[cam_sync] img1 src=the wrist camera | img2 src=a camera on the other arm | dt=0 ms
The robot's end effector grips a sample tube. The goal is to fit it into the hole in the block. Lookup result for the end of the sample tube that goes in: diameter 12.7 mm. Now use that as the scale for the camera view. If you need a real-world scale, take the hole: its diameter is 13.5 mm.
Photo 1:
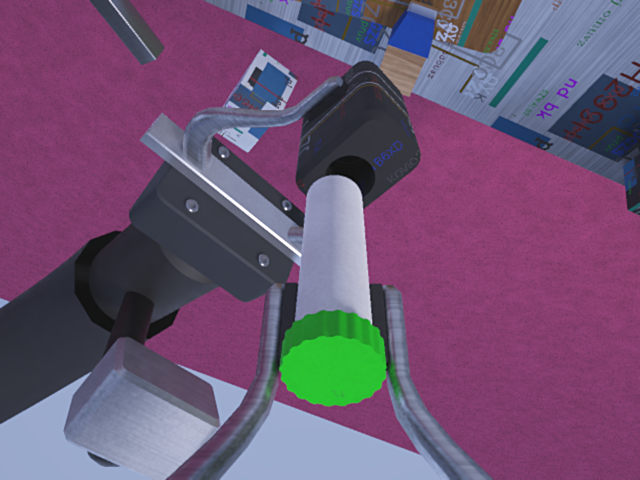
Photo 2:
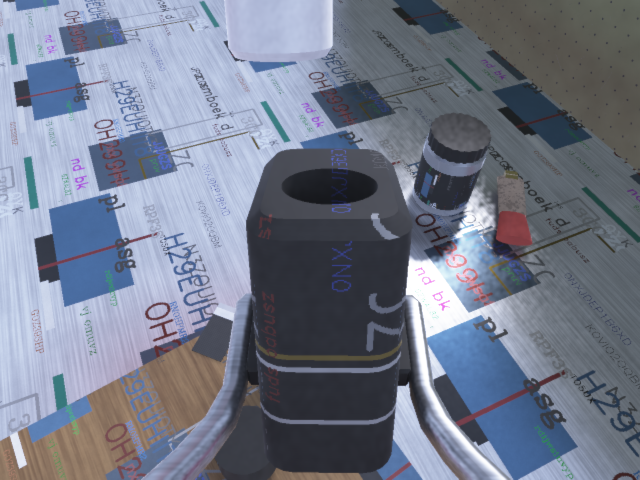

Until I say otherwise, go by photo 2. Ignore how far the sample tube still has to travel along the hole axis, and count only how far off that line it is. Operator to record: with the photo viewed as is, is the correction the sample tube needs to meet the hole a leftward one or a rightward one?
Rightward
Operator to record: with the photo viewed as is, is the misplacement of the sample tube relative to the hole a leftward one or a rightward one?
Leftward
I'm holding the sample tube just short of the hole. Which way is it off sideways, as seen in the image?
Left.
